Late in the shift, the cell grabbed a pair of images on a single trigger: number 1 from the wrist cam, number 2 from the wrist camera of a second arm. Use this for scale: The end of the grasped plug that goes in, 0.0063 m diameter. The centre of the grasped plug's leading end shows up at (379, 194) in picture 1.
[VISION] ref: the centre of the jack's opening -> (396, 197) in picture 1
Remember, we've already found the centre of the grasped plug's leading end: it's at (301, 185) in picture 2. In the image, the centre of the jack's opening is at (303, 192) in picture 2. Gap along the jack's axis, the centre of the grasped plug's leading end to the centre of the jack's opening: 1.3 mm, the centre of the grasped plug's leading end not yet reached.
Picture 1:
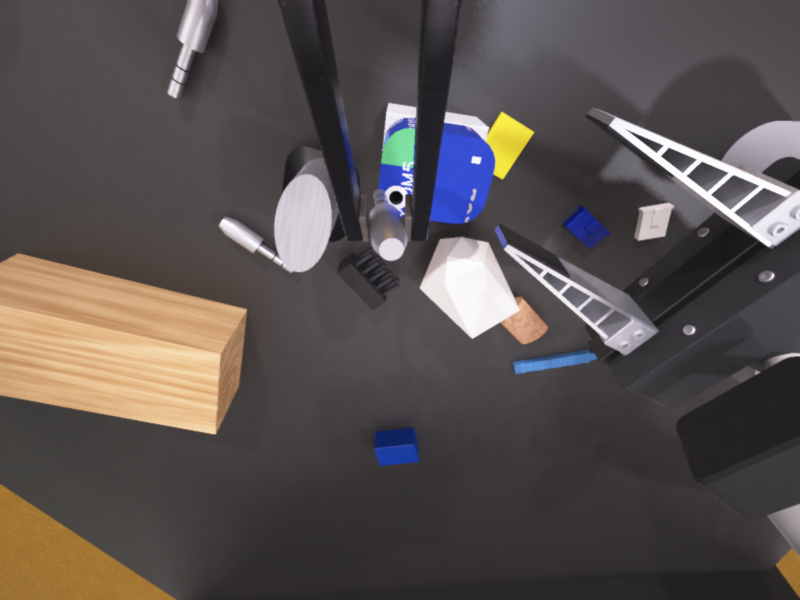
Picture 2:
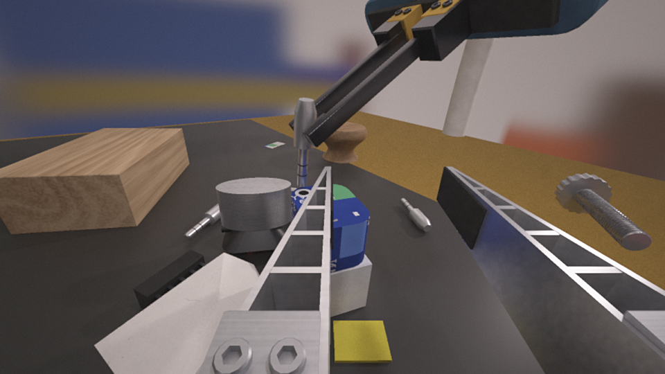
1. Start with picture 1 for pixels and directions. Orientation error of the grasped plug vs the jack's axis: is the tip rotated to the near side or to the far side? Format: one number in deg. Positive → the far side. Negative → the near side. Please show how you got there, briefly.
If it were straight, the grasped plug would be seen about 19° from end-on
It's seen about 19° from end-on
Its tail end leans 19 - 19 = 0°
Final answer: 0

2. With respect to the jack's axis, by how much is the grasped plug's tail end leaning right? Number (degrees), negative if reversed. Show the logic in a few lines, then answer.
Tip at (379, 194)
50 mm back along its center line: (389, 239)
If it were straight, that would be at (373, 240)
The difference has a component of 16.1 px right
At about 2.79 px/mm, that's 16.1 / 2.79 = 5.8 mm
Its tail end leans asin(5.8 / 50) = 7° that way, so its tip points left
Final answer: 7
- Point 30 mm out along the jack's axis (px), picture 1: (395, 222)
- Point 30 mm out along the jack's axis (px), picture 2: (303, 149)
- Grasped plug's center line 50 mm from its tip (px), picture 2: (305, 113)
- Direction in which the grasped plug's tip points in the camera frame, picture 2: [-0.11, 0.84, 0.52]
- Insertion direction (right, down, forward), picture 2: [-0.05, 0.90, 0.44]
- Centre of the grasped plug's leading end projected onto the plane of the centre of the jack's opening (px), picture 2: (301, 187)
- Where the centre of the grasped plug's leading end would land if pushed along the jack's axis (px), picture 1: (379, 193)

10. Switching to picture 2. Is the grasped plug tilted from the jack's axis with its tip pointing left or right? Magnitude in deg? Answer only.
Left, 3 deg

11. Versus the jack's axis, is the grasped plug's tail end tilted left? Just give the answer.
No
